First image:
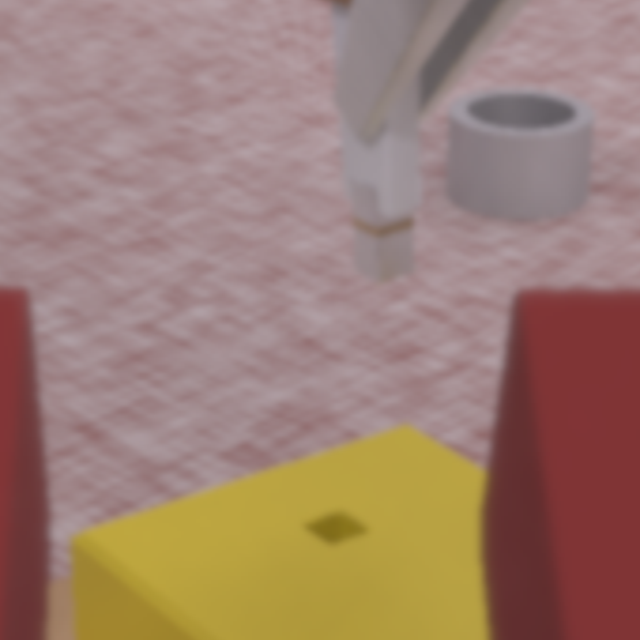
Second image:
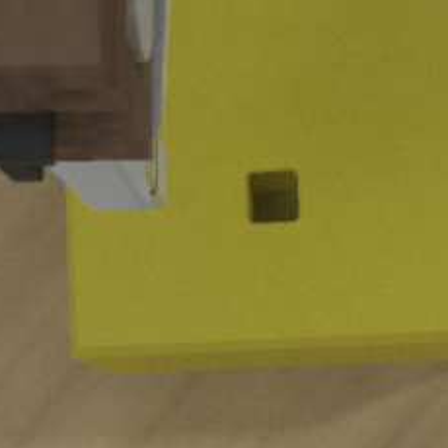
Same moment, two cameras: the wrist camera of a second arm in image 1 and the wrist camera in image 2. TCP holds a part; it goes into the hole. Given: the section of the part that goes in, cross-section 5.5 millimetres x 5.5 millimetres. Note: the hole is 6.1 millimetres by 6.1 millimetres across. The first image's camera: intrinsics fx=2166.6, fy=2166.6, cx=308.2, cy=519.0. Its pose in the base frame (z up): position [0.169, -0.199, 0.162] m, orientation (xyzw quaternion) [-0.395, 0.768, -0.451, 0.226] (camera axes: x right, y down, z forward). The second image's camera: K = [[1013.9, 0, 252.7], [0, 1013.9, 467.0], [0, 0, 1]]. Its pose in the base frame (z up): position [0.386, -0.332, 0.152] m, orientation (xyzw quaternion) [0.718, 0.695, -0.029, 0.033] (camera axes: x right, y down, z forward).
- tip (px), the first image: (385, 271)
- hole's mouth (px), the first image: (336, 526)
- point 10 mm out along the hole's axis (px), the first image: (337, 454)
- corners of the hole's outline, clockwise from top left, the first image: (301, 523), (341, 509), (371, 529), (331, 544)
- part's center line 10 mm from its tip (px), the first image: (382, 193)
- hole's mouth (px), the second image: (272, 196)
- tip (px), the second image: (136, 179)
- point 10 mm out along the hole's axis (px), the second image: (266, 172)
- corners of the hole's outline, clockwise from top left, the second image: (246, 172), (297, 169), (299, 220), (248, 223)
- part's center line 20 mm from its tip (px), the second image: (94, 112)
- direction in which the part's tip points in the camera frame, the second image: [0.04, -0.04, 1.00]
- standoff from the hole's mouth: 29.4 mm
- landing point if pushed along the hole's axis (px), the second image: (185, 246)
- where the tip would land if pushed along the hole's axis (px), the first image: (379, 485)
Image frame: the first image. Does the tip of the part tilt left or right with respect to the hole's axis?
right
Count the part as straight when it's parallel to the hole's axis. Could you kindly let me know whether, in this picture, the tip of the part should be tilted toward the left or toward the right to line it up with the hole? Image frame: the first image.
The tip should be tilted toward the left.
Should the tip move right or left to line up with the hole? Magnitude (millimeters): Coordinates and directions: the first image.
5.3 mm left
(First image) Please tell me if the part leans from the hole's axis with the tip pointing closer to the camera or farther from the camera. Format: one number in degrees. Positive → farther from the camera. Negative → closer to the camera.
0.1
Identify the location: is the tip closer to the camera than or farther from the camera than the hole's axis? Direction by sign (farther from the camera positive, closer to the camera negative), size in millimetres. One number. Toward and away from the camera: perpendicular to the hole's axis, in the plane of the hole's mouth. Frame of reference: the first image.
10.9
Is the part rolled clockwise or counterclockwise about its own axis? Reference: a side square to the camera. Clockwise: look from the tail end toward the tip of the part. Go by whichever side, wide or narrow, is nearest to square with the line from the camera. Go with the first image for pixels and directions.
counterclockwise
